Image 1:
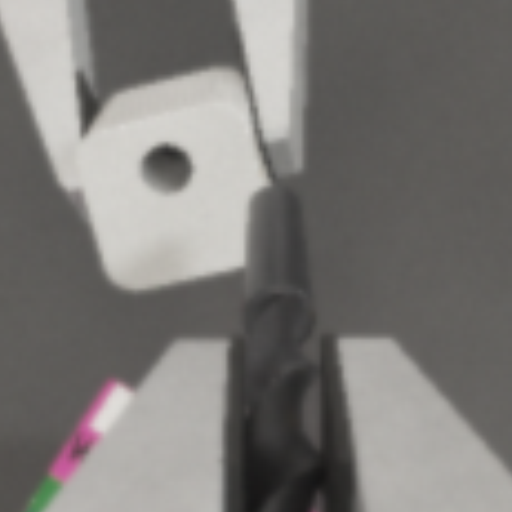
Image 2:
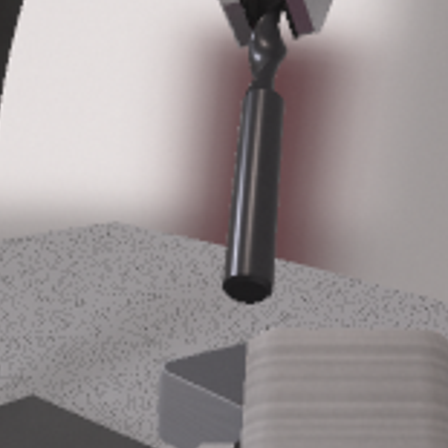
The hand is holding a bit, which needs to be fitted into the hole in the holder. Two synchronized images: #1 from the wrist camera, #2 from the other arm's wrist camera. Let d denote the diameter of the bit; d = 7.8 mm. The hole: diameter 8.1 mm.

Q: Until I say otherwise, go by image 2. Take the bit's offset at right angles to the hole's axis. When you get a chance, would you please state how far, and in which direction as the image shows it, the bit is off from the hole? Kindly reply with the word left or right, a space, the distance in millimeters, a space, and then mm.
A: left 15 mm
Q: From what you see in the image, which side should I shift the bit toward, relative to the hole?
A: The right
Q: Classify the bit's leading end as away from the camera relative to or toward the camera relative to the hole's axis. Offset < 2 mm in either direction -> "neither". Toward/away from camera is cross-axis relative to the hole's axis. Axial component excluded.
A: Away
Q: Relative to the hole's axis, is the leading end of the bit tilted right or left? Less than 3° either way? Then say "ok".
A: ok
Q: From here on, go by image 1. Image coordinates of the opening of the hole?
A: (166, 169)
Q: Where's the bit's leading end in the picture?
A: (274, 210)
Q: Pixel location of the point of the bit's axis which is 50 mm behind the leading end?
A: (280, 343)
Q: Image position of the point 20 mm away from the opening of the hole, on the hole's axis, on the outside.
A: (155, 204)
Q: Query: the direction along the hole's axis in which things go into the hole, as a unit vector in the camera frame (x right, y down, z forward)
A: [-0.01, -0.37, 0.93]
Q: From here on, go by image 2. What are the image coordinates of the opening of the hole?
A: (349, 359)
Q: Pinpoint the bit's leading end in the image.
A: (247, 292)
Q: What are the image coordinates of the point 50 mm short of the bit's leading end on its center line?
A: (265, 80)
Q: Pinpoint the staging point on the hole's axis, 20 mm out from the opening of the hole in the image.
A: (348, 243)
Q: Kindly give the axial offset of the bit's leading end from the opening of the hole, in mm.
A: 15 mm
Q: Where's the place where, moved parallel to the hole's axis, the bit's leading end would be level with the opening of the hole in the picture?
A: (241, 380)
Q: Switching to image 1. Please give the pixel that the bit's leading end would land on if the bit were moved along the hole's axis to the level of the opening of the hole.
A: (273, 183)
